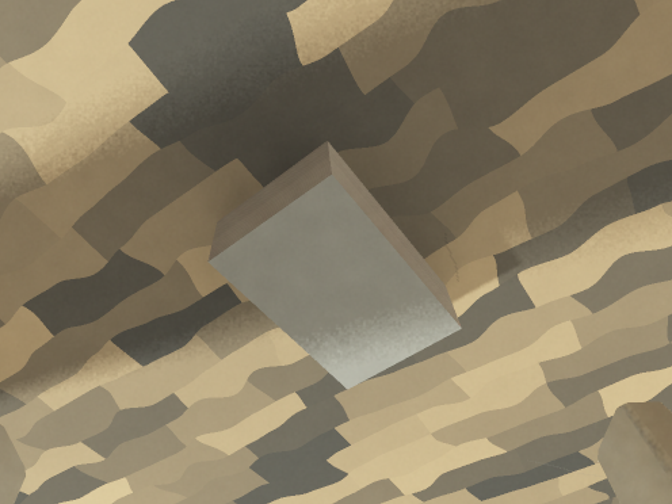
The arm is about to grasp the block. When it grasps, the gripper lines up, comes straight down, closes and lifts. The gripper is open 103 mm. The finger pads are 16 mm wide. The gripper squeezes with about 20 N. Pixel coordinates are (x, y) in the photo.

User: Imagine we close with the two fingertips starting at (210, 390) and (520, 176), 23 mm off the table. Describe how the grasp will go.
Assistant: The fingers miss it, and close on air.
